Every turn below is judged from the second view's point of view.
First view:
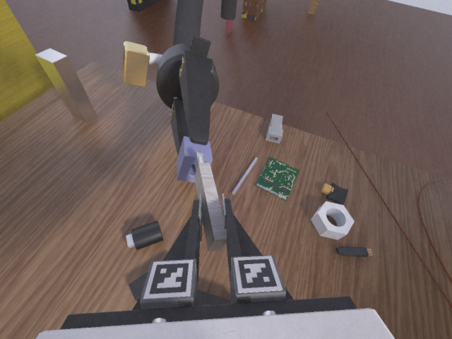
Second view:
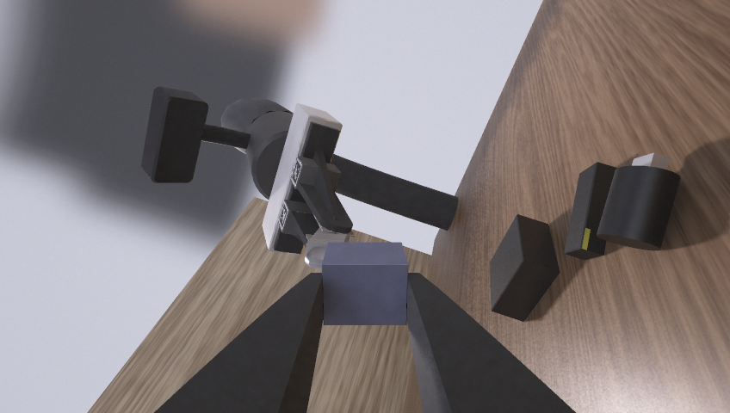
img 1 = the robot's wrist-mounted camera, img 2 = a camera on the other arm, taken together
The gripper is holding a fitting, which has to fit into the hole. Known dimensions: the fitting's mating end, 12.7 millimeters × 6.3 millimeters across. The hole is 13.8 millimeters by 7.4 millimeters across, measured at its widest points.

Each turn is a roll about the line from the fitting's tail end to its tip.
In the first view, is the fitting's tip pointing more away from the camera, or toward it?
away
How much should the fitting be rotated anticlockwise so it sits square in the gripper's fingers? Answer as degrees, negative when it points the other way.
-15
